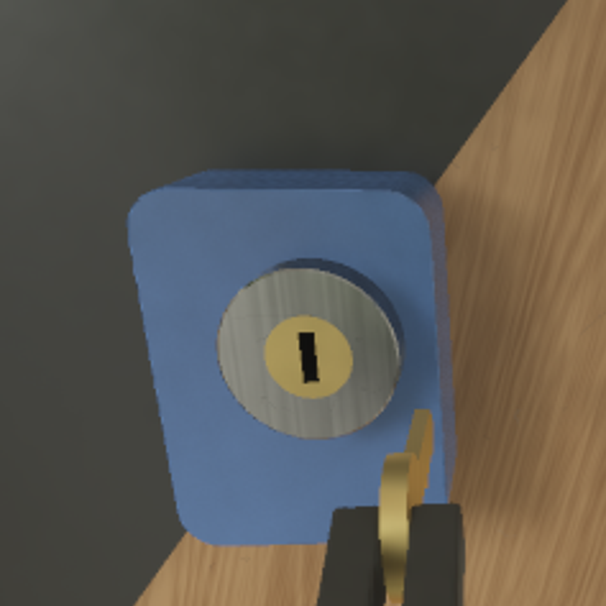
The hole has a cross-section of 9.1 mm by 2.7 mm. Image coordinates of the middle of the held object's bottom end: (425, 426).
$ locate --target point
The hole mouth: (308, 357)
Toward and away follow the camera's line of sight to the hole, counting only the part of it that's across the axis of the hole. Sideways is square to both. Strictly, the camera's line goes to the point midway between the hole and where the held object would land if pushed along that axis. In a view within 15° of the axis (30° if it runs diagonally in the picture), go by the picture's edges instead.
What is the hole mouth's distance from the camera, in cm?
18.0 cm
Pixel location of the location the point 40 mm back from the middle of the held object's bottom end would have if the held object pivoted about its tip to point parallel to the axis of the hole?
(399, 529)
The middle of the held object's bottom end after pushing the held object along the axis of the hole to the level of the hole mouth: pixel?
(429, 411)
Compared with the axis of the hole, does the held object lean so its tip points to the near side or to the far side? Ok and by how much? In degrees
near side, 1°
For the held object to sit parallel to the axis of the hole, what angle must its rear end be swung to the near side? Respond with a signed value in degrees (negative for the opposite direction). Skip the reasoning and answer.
1
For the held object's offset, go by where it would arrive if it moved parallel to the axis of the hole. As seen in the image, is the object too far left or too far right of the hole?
Too far right
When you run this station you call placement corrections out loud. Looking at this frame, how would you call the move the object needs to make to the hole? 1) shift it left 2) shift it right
1
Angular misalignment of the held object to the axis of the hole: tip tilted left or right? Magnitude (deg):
left, 1°
